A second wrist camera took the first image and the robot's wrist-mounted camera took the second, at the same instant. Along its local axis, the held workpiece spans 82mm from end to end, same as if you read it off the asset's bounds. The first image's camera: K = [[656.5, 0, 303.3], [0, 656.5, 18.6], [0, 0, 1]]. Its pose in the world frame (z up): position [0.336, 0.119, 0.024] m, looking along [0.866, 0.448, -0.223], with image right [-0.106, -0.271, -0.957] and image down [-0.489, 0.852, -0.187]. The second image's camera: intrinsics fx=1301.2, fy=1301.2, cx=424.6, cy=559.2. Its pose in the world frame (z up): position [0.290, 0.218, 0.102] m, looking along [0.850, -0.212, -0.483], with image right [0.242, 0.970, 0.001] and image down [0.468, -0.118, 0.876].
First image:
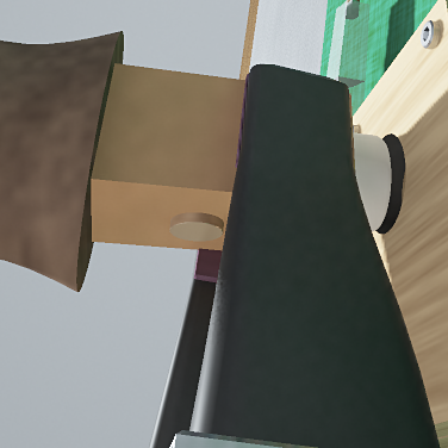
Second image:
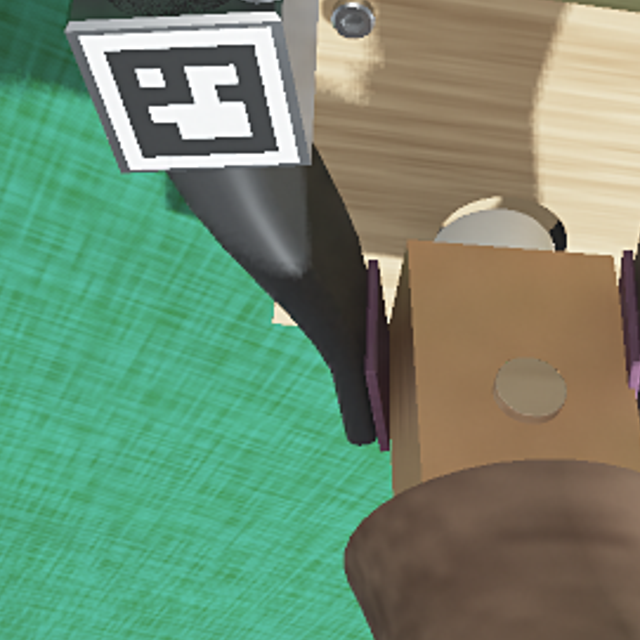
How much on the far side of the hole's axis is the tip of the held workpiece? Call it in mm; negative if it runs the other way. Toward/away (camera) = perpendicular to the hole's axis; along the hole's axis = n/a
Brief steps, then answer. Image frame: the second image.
The second image: leading end at (490, 252), hole at (501, 244)
The first image: leading end at (375, 183), hole at (385, 182)
Let g be the gap along the axis, d the offset away from the second image's camera, and s the offset to the right in the second image
s ≈ -1.5 mm
In the second image it looks 0.9 mm out along the axis: 0.74 g + 0.67 d = 0.9
In the first image it looks 0.4 mm across the axis (down is positive): -0.77 d + 0.64 s = 0.4
Solving: g = 2.8 mm, d = -1.8 mm
Answer: -1.8
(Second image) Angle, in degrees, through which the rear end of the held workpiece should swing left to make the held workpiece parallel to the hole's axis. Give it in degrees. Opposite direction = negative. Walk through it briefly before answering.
Leading end at (490, 252)
50 mm back along its center line: (523, 573)
If it were straight, that would be at (501, 575)
The difference has a component of 22.1 px right
At about 8.5 px/mm, that's 22.1 / 8.5 = 2.6 mm
Its rear end leans asin(2.6 / 50) = 3° that way, so its leading end points left
Answer: 3
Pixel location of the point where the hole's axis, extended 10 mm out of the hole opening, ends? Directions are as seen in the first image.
(334, 175)
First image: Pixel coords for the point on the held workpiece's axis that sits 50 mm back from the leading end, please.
(90, 154)
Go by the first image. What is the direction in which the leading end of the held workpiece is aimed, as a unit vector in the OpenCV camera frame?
[0.97, 0.15, 0.19]
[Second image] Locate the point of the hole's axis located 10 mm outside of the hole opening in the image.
(503, 301)
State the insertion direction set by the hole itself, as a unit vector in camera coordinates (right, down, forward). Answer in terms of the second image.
[0.00, -0.88, 0.48]
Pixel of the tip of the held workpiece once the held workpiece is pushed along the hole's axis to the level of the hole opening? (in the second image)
(489, 236)
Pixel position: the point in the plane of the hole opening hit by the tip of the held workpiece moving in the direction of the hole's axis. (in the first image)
(389, 185)
